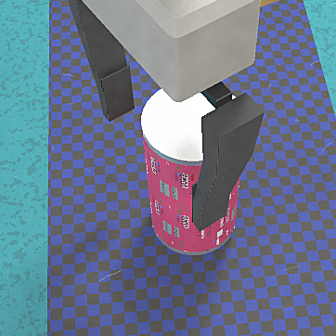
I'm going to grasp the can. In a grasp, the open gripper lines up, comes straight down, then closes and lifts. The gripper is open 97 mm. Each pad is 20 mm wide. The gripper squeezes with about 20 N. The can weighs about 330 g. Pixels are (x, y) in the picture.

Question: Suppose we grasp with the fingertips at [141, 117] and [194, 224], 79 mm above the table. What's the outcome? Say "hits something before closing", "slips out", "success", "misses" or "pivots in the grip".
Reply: success
